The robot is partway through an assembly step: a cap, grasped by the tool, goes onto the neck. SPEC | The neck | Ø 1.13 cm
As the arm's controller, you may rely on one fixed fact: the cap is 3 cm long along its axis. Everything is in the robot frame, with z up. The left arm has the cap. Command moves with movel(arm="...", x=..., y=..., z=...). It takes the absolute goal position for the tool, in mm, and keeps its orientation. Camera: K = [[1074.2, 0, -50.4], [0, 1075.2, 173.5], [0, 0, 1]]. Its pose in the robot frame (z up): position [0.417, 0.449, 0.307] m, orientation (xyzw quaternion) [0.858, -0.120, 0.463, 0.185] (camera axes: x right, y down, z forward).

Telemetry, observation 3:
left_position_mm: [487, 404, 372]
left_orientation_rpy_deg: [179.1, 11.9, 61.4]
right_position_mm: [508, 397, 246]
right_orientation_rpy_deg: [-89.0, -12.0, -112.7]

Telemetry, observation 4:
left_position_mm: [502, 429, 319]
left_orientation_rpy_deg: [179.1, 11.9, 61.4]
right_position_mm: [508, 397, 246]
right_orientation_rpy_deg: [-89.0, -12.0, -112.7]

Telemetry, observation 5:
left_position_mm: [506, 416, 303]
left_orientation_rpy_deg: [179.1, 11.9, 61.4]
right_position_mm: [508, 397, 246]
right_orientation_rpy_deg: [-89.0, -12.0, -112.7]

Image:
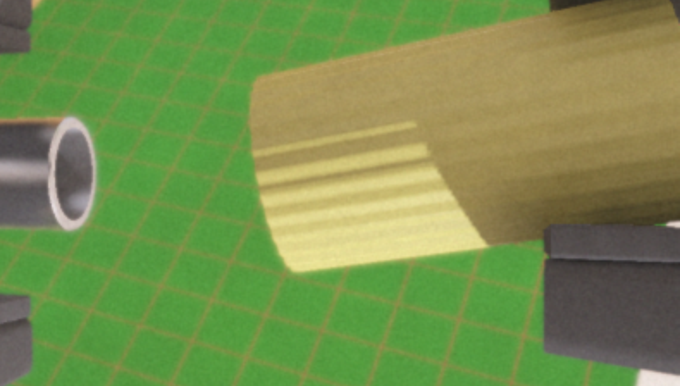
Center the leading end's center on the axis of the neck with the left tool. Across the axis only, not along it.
movel(arm="left", x=508, y=415, z=303)
